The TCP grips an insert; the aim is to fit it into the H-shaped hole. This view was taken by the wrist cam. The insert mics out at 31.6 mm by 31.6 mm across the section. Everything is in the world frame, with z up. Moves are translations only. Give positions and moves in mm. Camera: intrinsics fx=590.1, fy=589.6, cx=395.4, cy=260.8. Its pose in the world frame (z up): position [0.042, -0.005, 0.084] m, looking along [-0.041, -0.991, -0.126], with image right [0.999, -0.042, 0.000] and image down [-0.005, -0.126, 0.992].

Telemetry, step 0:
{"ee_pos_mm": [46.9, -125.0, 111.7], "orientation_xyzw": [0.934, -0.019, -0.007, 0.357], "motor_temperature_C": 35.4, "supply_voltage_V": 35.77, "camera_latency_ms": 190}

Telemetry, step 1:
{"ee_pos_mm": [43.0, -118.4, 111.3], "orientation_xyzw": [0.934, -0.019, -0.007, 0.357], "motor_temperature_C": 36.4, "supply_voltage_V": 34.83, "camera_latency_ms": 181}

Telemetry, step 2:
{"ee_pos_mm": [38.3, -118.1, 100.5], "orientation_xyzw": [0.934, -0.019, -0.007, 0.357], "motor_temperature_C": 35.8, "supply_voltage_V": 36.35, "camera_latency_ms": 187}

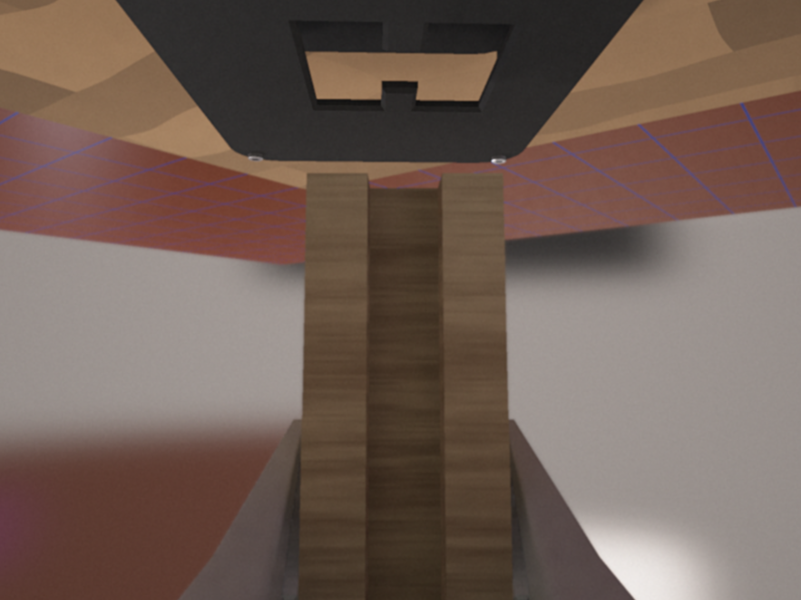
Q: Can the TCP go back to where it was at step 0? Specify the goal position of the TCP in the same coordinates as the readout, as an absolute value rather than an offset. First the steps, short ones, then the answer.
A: Now at [38.3, -118.1, 100.5]
Move by [8.6, -6.9, 11.2]
x: 38.3 + 8.6 = 46.9
y: -118.1 - 6.9 = -125.0
z: 100.5 + 11.2 = 111.7
Final answer: [46.9, -125.0, 111.7]

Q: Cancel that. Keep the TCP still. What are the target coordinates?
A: [38.3, -118.1, 100.5]
